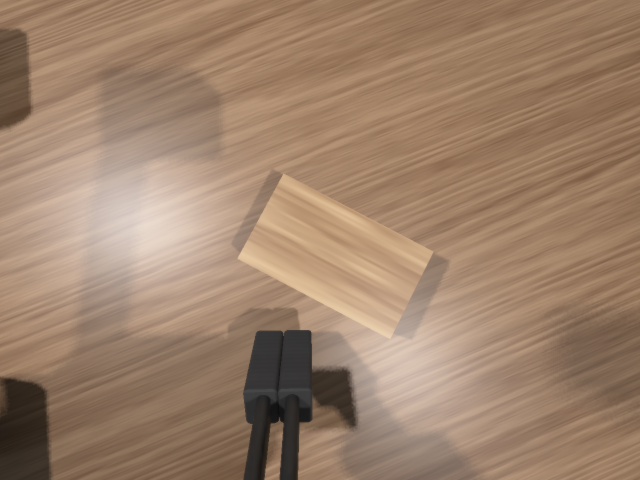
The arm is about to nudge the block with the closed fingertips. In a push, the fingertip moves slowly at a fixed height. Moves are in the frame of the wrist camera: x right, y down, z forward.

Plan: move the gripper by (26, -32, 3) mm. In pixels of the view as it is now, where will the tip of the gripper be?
(358, 253)

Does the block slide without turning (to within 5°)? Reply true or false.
false
